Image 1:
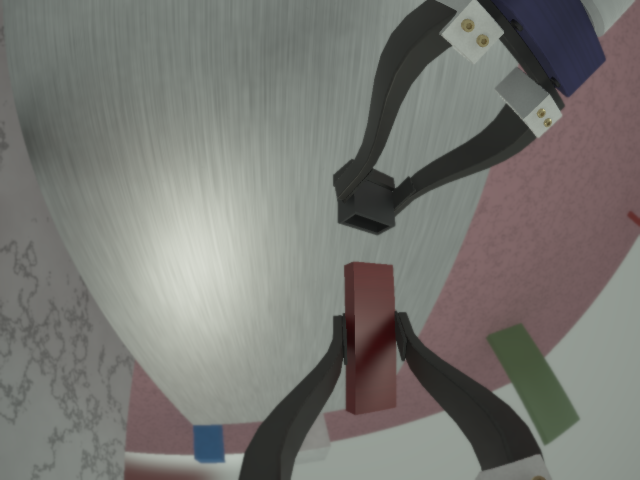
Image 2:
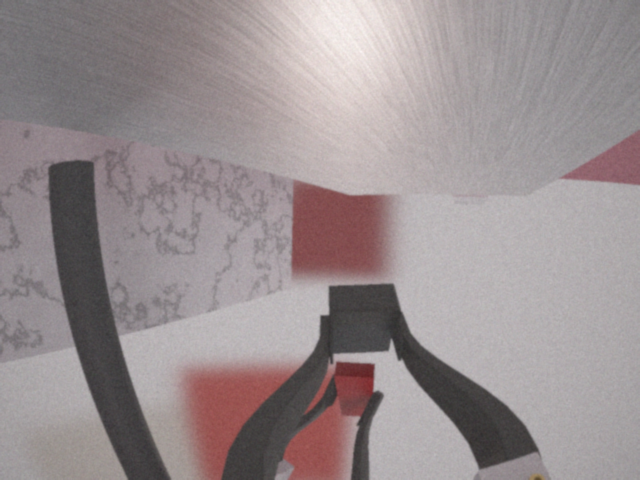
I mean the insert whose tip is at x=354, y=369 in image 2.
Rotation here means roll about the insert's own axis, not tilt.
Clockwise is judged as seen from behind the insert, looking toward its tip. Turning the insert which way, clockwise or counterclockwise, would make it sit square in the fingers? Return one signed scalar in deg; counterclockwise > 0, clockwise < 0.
26.8
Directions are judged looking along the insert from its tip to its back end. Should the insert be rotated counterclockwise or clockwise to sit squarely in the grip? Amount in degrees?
26.8° clockwise
